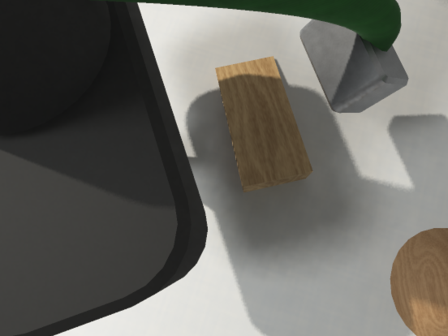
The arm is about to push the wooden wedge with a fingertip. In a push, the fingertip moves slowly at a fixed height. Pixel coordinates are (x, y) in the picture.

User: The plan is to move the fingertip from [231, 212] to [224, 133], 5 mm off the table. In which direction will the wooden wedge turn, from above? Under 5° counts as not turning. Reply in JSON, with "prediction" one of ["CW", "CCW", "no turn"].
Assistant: {"prediction": "no turn"}
